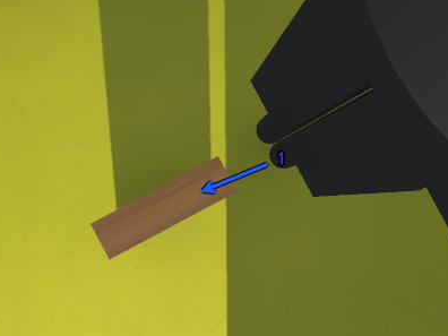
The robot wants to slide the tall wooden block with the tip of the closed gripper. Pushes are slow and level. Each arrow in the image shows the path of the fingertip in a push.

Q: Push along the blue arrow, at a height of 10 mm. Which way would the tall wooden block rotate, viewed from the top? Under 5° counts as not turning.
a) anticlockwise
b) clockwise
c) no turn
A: c
